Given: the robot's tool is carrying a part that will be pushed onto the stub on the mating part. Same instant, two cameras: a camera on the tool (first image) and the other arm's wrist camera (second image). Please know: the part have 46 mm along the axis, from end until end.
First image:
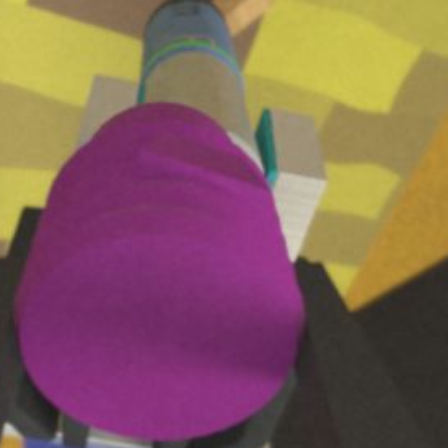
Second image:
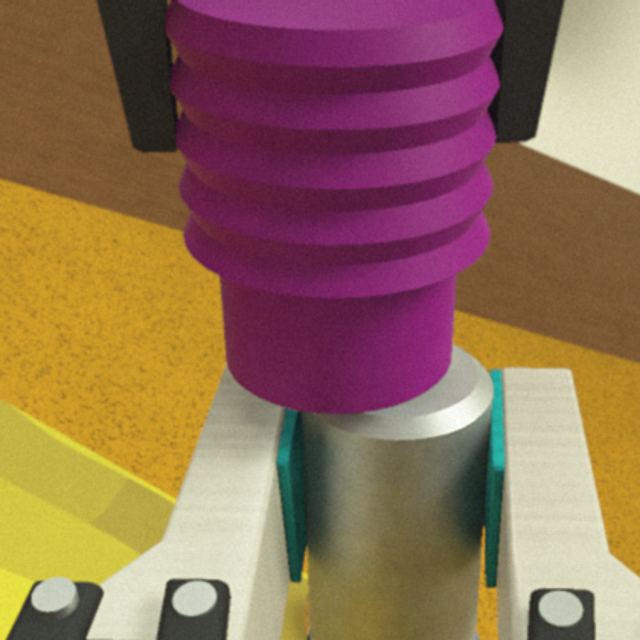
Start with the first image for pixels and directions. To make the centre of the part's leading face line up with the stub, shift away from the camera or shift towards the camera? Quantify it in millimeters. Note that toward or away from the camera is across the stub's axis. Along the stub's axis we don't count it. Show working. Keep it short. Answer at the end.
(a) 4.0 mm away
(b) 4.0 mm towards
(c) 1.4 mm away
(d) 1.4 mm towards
The first image: leading end at (160, 180), stub at (198, 194)
The second image: leading end at (339, 353), stub at (397, 371)
Let g be the gap along the axis, d the offset away from the first image's camera, and s the offset to the right in the first image
s ≈ -7.0 mm
In the first image it looks -3.3 mm out along the axis: 0.48 g + 0.88 d + 0.05 s = -3.3
In the second image it looks 2.3 mm out along the axis: 0.85 g - 0.51 d + 0.11 s = 2.3
Solving: g = 1.2 mm, d = -4.0 mm
Answer: a
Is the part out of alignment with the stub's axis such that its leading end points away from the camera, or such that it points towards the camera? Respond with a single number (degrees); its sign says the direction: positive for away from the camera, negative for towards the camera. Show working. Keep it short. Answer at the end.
Leading end at (160, 180)
30 mm back along its center line: (158, 275)
If it were straight, that would be at (158, 275)
The difference has a component of 0.0 px towards the camera
At about 5.53 px/mm, that's 0.0 / 5.53 = 0.0 mm
Its back end leans asin(0.0 / 30) = 0° that way
Answer: 0
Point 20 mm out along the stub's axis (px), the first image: (202, 253)
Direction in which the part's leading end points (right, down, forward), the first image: [0.05, -0.62, 0.78]
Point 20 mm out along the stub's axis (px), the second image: (399, 231)
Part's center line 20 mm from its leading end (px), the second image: (337, 213)
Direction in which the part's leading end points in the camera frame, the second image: [-0.02, 0.86, 0.52]
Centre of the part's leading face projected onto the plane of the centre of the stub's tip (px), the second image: (339, 360)
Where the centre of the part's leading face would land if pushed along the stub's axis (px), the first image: (160, 177)
